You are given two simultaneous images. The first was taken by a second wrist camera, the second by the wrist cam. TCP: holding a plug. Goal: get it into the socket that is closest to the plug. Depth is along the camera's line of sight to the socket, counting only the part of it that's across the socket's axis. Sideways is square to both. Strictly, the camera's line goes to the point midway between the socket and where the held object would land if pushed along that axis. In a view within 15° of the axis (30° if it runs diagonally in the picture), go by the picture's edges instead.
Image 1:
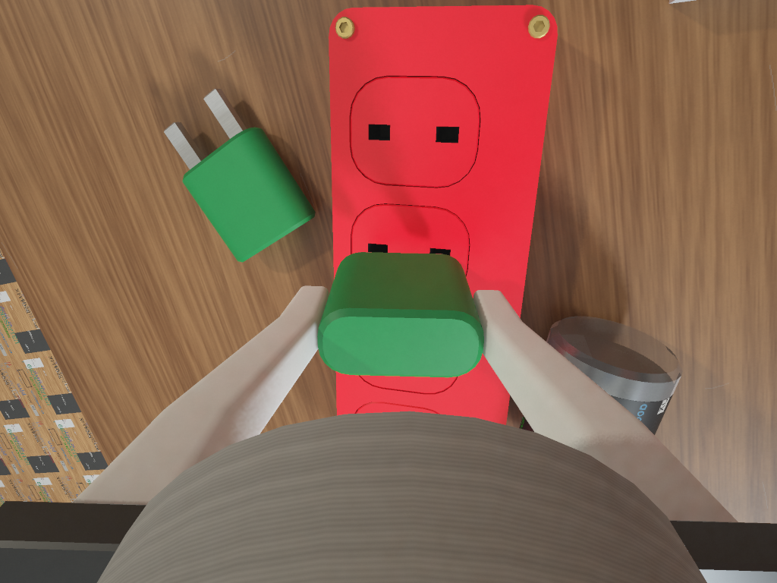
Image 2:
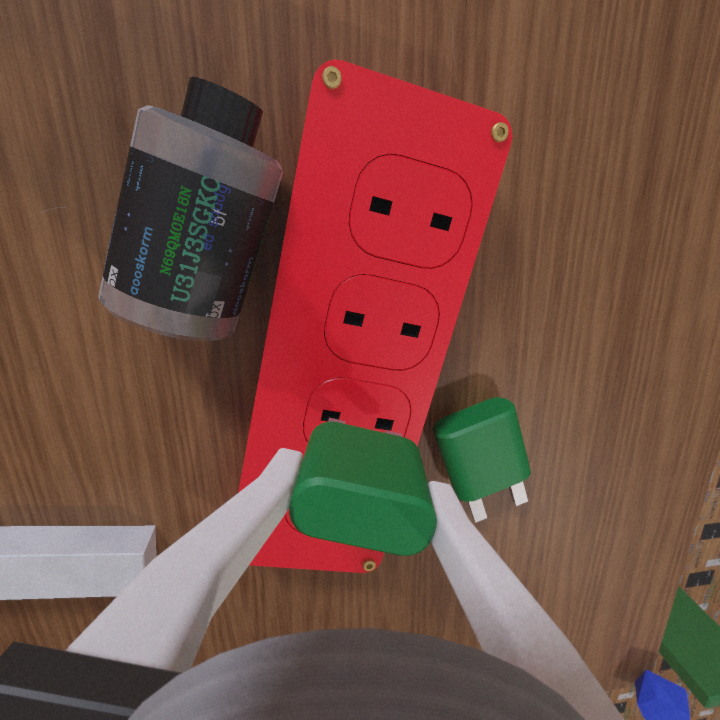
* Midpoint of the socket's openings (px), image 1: [408, 253]
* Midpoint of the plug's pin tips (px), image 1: [400, 257]
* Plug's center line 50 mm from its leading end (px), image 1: [400, 330]
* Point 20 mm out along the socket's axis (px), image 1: [397, 271]
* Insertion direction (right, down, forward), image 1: [0.20, -0.35, 0.91]
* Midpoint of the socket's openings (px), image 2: [357, 420]
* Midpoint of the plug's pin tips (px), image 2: [364, 430]
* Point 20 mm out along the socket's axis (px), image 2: [366, 446]
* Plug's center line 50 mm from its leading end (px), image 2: [363, 503]
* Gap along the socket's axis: 7 mm
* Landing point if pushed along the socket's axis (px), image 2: [361, 421]
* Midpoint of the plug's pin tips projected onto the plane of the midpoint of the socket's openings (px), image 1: [404, 252]
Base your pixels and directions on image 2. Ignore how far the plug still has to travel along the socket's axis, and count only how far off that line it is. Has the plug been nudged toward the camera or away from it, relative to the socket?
Away from it
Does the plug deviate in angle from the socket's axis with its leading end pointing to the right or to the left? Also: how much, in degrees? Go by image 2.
Right, 7°
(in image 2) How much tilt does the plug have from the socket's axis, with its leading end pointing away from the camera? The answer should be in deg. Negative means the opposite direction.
8
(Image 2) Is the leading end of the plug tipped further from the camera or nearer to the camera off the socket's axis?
Further
